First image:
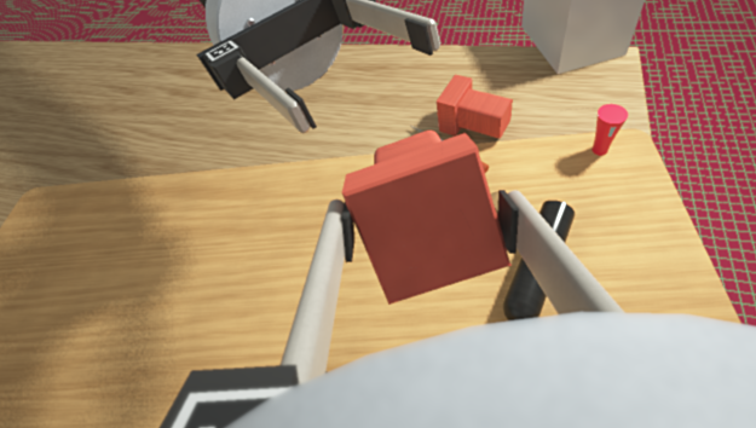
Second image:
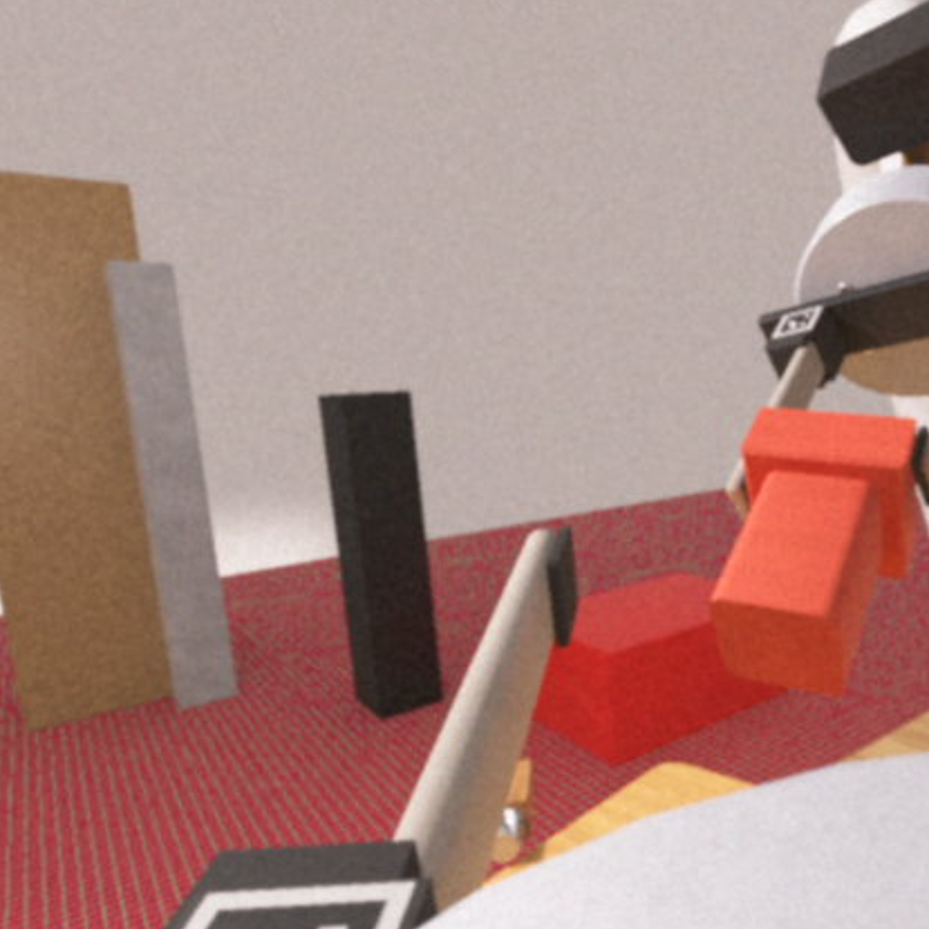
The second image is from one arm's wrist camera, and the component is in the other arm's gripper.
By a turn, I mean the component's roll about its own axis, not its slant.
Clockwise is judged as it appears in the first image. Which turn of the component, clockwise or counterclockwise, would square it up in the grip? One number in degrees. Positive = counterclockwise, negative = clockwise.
-17
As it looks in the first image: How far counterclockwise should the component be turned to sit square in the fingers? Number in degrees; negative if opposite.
-17
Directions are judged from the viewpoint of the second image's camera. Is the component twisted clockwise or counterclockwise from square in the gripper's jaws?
clockwise
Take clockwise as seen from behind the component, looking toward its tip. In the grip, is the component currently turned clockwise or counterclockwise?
counterclockwise
